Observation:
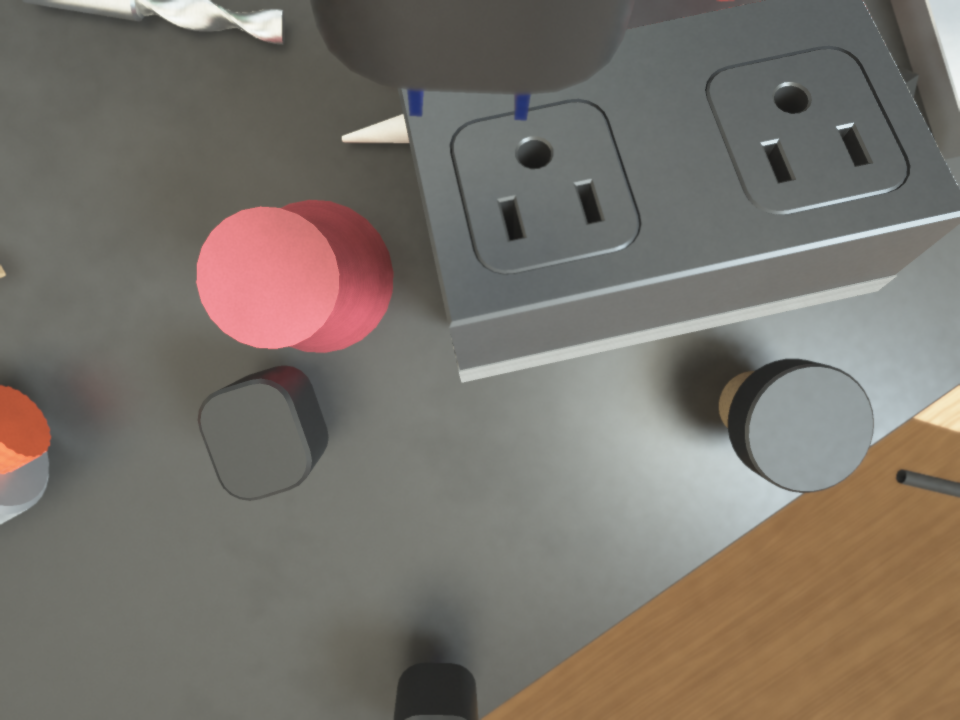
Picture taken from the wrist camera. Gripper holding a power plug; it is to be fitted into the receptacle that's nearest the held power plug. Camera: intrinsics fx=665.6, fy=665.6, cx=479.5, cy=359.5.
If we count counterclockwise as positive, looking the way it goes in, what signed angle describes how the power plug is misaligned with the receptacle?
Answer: -13°
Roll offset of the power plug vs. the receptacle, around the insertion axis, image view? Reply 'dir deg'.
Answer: cw 13
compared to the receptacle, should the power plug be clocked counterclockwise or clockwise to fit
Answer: counterclockwise
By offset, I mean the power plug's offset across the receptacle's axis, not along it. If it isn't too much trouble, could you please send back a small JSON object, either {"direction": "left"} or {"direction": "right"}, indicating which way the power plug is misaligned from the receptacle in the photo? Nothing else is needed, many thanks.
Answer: {"direction": "left"}
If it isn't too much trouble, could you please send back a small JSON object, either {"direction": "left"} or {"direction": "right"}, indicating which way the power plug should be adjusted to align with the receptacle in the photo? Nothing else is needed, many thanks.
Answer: {"direction": "right"}
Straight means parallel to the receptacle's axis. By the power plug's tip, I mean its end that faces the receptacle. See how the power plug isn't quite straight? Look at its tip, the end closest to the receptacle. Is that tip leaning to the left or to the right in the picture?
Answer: Left
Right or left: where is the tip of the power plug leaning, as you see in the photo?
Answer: left
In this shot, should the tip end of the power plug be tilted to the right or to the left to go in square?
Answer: It should be tilted to the right.
